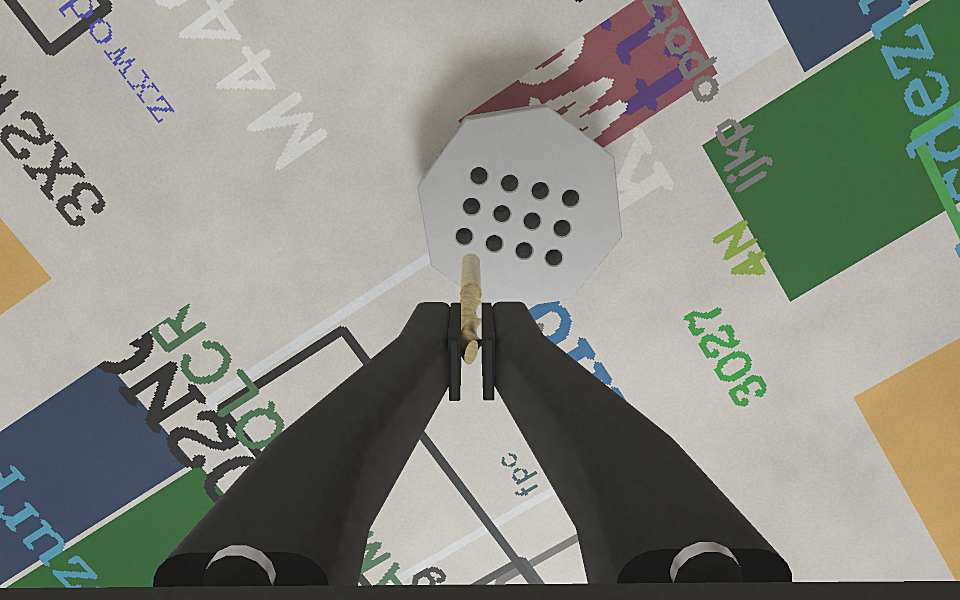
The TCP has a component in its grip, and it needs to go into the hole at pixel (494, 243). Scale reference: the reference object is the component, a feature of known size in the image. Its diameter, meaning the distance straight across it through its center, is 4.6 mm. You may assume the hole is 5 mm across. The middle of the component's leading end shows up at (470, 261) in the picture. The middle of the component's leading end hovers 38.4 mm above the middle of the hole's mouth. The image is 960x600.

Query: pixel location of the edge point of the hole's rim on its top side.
(494, 235)
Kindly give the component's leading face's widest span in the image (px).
15 px
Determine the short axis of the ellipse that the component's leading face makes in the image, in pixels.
14 px
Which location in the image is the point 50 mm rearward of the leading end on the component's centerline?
(471, 328)
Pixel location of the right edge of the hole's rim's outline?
(502, 243)
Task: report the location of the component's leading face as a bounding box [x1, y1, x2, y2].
[463, 254, 478, 268]
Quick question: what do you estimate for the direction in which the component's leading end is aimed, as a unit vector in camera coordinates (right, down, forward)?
[0.00, -0.29, 0.96]
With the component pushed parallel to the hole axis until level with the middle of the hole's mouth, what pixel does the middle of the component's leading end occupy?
(470, 230)
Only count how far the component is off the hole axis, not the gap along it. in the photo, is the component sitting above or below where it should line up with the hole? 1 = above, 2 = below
1
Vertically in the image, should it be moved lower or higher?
Lower
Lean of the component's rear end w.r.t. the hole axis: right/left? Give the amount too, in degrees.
0 degrees
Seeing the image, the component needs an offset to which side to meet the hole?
The right
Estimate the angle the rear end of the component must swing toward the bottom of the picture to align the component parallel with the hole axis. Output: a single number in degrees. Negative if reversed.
0
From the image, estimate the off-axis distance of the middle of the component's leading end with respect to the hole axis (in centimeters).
0.8 cm
